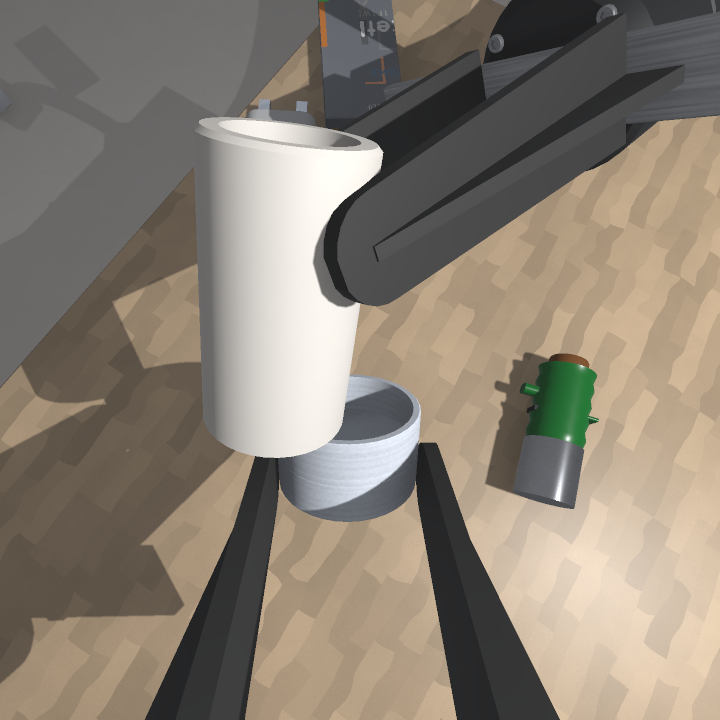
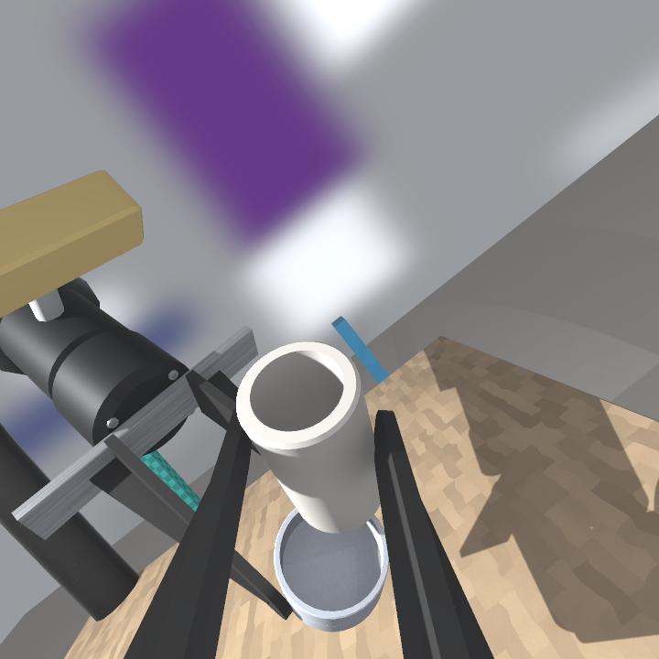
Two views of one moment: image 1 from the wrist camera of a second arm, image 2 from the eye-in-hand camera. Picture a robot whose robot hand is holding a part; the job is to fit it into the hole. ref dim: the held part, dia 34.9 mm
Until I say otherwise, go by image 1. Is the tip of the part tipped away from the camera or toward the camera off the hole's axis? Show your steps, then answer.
If it were straight, the part would be seen about 61° from end-on
It's seen about 52° from end-on
Its rear end leans 61 - 52 = 9° toward the camera, so its tip points away from the camera
So: Away
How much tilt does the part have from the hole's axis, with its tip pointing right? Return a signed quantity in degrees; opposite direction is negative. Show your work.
Tip at (275, 410)
50 mm back along its center line: (286, 212)
If it were straight, that would be at (262, 204)
The difference has a component of 26.3 px right
At about 4.89 px/mm, that's 26.3 / 4.89 = 5.4 mm
Its rear end leans asin(5.4 / 50) = 6° that way, so its tip points left
So: -6
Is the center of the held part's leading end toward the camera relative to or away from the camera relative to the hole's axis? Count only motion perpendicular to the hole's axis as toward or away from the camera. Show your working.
Image 1: tip at (275, 410), hole at (348, 404)
Image 2: tip at (338, 484), hole at (331, 550)
Let g be the gap along the axis, d the offset away from image 1's camera, and s the offset to the right in image 1
s ≈ -19.5 mm
In image 1 it looks -1.5 mm out along the axis: 0.88 g + 0.48 d + 0.04 s = -1.5
In image 2 it looks 3.3 mm across the axis (right is positive): 0.81 d - 0.59 s = 3.3
Solving: g = 4.7 mm, d = -10.1 mm
So: Toward
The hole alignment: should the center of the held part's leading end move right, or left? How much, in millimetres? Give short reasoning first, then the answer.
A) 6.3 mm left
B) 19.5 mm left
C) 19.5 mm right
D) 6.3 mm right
Tip at (275, 410), hole at (348, 404)
Gap along the axis ≈ 4.7 mm
Pushed straight in, it lands at (276, 426)
Its miss has a component of 72.7 px left
Scale that way ≈ 3.72 px/mm
Offset = 72.7 / 3.72 = 19.5 mm
So: C
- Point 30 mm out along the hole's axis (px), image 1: (349, 301)
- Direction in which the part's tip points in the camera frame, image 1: [-0.14, 0.85, 0.51]
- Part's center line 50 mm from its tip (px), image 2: (308, 416)
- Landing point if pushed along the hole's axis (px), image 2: (338, 490)
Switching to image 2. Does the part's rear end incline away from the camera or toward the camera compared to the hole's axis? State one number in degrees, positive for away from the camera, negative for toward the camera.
-1
